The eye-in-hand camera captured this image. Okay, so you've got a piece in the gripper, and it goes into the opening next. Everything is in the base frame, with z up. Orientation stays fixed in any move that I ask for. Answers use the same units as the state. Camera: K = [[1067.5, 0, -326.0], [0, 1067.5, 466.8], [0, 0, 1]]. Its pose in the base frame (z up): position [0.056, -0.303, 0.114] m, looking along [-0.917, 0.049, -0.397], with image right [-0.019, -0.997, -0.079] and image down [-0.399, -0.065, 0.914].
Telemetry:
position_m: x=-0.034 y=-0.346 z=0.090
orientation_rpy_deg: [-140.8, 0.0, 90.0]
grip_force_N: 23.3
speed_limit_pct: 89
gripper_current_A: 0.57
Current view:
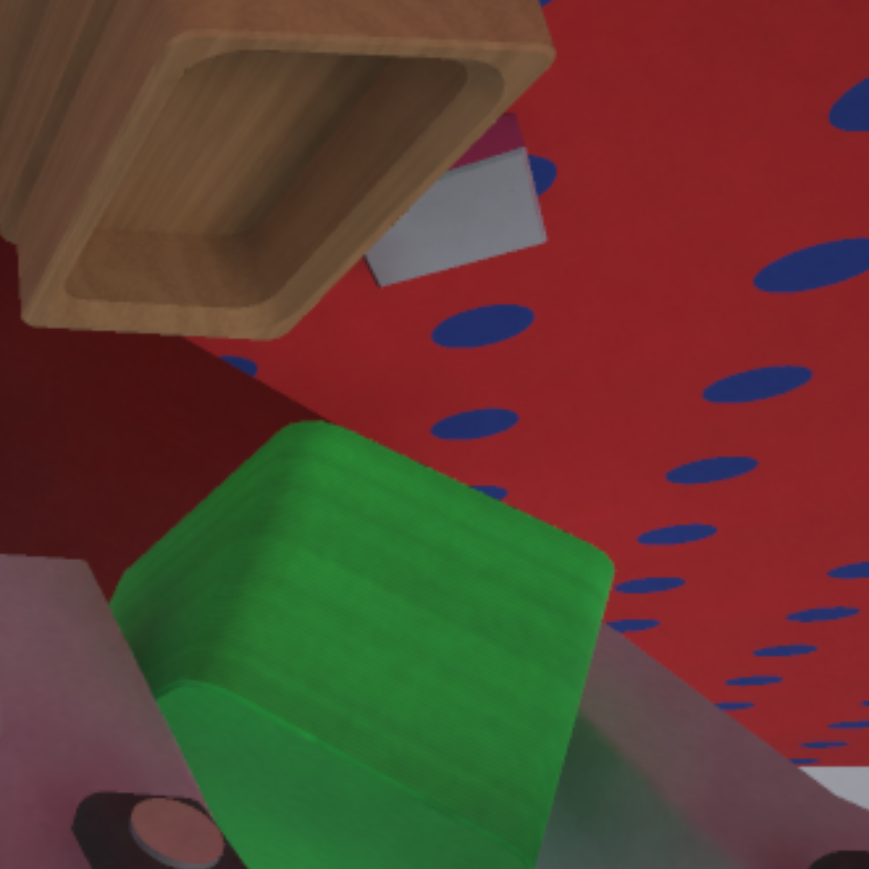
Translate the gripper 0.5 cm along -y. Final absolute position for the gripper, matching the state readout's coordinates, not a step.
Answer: x=-0.034 y=-0.351 z=0.090
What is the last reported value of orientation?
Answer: [-140.8, 0.0, 90.0]
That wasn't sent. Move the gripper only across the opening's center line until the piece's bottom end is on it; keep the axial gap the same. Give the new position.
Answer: x=-0.034 y=-0.344 z=0.090
